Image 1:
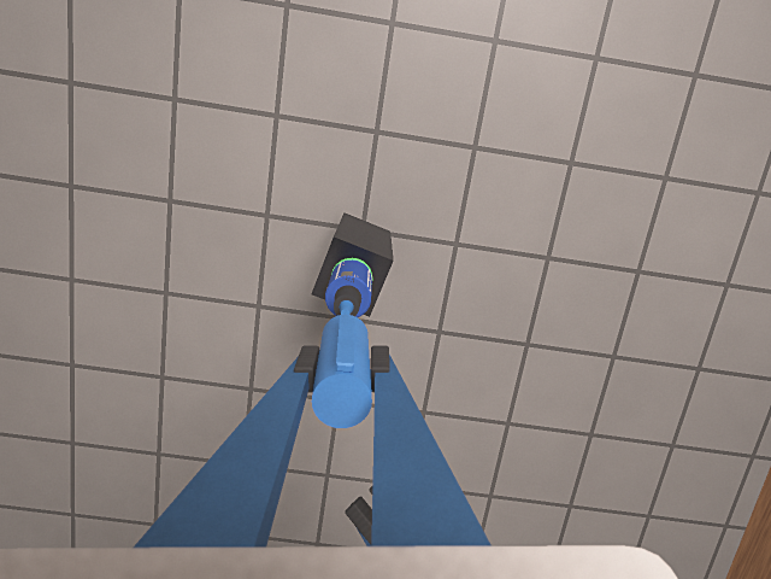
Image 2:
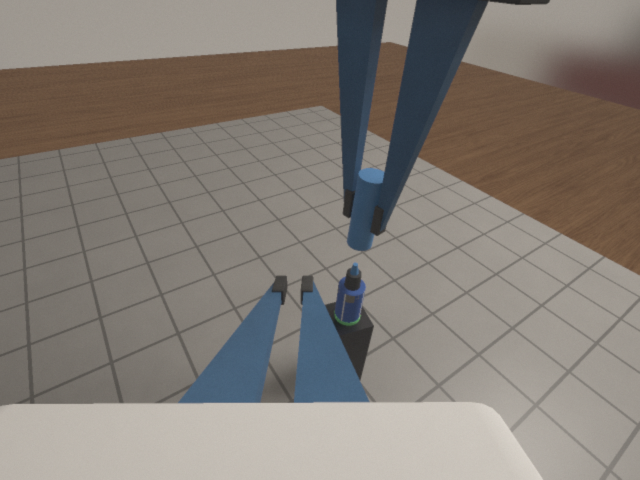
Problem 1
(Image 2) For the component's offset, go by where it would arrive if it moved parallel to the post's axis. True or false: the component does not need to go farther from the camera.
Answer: False
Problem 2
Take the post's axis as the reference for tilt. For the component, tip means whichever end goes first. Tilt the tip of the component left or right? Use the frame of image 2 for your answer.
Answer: Right
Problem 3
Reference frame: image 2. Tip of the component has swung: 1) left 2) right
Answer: 1
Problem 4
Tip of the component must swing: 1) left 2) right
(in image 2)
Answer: 2
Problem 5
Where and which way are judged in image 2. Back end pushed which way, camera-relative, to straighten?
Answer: Away from the camera.
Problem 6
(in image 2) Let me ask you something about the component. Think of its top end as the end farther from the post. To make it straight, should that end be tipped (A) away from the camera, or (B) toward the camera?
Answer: A
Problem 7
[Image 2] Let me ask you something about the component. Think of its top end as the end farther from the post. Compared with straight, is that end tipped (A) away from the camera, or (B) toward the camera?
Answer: B
